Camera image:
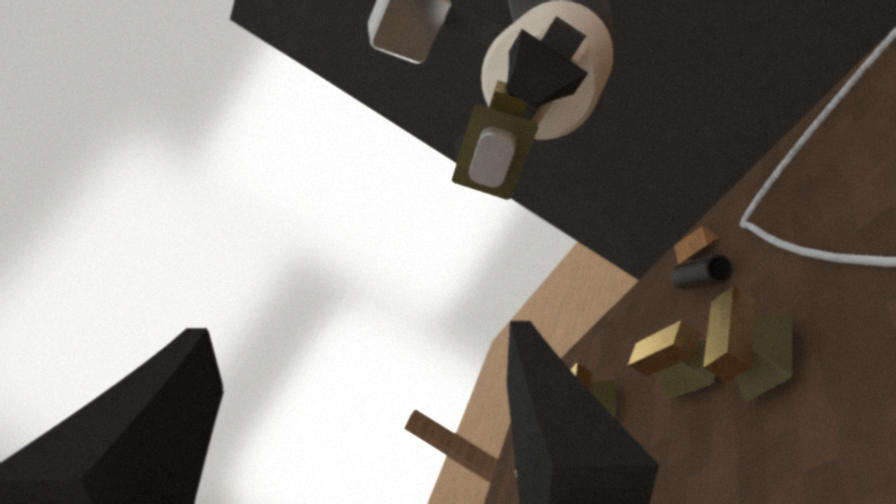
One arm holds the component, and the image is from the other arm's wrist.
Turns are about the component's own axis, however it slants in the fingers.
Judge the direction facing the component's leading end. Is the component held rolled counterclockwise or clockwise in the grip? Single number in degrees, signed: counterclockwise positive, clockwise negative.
12
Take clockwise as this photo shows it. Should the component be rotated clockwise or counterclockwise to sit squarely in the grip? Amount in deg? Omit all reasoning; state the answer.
clockwise, 12°
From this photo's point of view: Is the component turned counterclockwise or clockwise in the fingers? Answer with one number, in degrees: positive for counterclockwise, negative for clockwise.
12
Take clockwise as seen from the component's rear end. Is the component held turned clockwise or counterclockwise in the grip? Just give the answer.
clockwise
